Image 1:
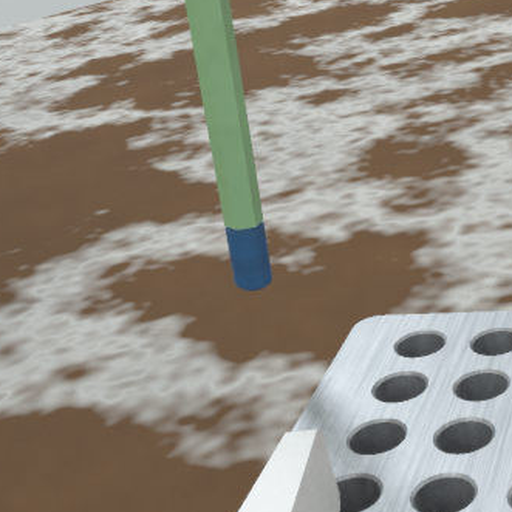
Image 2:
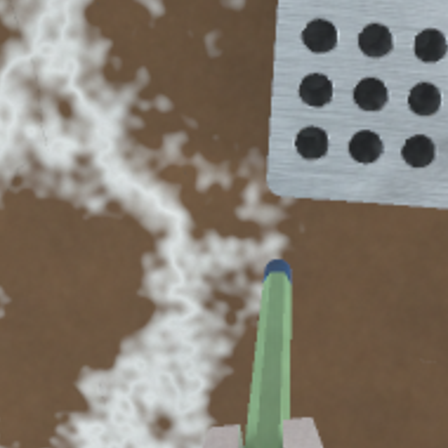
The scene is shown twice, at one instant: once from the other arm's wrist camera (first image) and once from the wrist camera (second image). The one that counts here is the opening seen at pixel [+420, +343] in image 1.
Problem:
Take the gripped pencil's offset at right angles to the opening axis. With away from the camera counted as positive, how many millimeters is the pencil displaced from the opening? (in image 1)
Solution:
23 mm

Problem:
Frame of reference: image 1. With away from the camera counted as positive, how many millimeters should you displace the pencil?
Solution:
-23 mm

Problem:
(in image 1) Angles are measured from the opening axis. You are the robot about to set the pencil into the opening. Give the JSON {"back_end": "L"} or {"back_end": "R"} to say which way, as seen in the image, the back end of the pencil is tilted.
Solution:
{"back_end": "R"}

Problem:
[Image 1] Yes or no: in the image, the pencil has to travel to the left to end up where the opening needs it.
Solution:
No

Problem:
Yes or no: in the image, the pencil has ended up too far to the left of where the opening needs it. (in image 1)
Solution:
Yes
